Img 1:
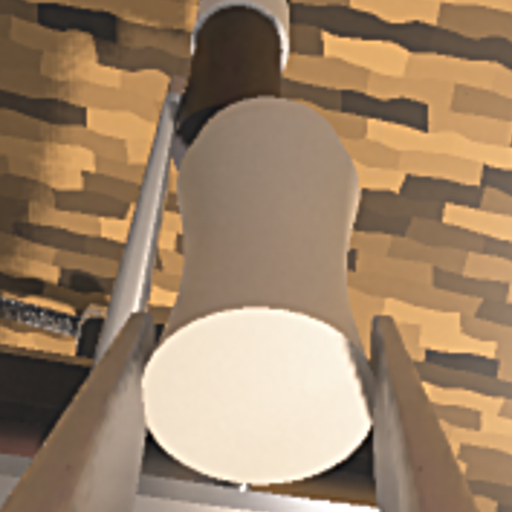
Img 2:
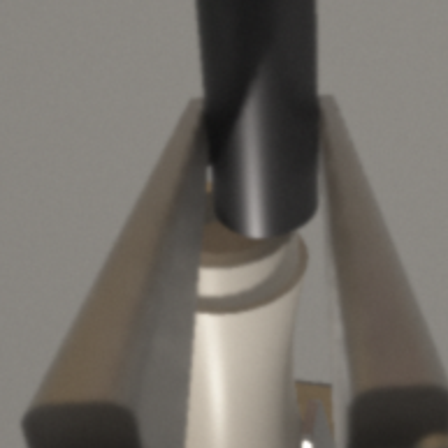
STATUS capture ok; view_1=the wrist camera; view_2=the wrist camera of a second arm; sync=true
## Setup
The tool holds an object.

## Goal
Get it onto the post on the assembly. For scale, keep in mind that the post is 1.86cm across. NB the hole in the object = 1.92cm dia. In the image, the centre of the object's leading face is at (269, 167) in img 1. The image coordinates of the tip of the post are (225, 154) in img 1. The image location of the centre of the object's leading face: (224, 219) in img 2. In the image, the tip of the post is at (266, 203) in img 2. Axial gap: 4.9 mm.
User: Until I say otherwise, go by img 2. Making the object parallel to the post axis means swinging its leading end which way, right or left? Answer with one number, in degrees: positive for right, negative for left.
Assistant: -1
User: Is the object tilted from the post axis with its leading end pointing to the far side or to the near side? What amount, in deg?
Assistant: Far side, 3°
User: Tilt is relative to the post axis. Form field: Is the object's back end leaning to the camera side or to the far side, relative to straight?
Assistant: The back end leans 3° to the camera side.
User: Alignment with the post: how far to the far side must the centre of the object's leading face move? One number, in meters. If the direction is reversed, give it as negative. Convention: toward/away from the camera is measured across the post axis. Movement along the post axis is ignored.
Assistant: -0.0023
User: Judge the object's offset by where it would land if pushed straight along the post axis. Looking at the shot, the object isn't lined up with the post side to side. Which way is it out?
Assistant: Left
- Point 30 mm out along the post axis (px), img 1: (213, 240)
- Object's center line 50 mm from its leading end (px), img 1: (262, 350)
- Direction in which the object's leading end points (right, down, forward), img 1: [-0.06, -0.61, 0.79]
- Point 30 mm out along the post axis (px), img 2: (272, 324)
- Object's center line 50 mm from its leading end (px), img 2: (234, 415)
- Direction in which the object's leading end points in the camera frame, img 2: [0.03, -0.88, -0.47]
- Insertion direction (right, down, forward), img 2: [0.01, -0.86, -0.51]
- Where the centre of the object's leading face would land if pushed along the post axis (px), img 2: (222, 198)
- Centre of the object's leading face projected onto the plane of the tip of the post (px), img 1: (270, 154)
